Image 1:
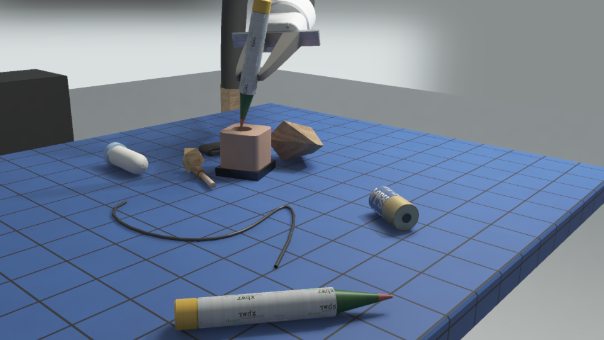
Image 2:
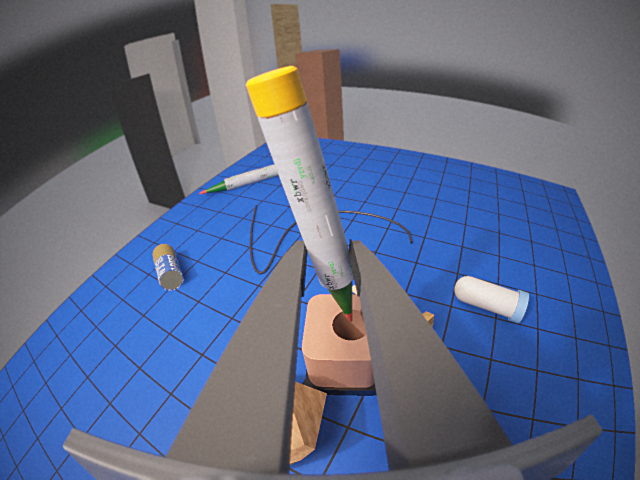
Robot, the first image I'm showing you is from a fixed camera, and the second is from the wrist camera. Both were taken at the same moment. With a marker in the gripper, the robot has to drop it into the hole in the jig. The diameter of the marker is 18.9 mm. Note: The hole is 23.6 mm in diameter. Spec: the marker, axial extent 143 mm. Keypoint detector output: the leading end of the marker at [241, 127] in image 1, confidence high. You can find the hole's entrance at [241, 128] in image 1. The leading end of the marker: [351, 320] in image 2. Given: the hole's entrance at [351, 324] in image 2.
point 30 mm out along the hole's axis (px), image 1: [241, 102]
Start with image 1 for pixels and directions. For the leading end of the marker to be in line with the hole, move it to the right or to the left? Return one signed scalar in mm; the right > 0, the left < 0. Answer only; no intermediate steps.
0.5
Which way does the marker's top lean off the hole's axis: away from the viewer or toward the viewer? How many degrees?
toward, 4°
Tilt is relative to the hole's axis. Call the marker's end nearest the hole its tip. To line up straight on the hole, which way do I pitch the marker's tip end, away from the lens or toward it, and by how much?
Toward the lens, 4°
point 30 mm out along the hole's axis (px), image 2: [351, 293]
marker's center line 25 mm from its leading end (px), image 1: [244, 106]
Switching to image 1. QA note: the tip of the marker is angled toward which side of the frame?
Left
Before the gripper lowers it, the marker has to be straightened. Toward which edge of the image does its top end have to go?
Left
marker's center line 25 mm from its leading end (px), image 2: [342, 294]
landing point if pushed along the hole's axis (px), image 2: [351, 322]
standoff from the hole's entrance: 2.2 mm
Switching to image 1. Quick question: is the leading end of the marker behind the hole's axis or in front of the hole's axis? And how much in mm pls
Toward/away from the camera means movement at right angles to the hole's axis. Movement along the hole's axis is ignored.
in front, 1.5 mm
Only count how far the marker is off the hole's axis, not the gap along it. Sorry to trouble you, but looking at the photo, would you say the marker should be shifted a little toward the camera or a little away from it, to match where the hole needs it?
away
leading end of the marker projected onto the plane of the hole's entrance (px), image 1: [241, 129]
